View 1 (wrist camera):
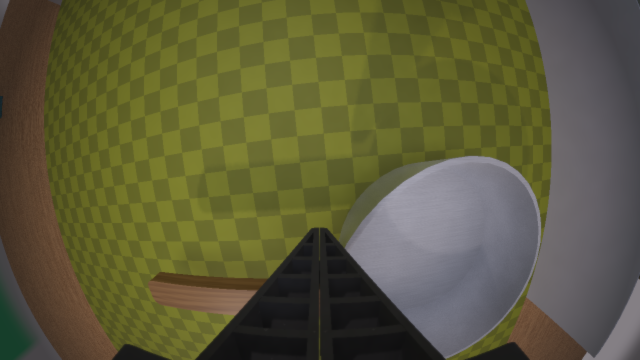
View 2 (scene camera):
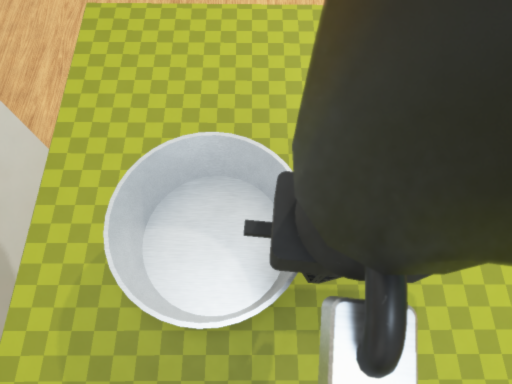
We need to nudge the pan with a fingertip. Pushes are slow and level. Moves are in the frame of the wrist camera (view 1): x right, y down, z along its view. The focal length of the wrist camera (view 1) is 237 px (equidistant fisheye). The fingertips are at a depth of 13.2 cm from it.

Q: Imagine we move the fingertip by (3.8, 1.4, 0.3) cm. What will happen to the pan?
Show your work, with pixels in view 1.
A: The push goes from (319, 242) to (382, 261).
In view 1, it goes mostly right.
The center of mass is at (423, 259). Projected to the push's height, it's at (440, 278).
The push's line passes through the center of mass.
Pushing right, through the center of mass, slides it with almost no turn.
Answer: It slides along with almost no turn.
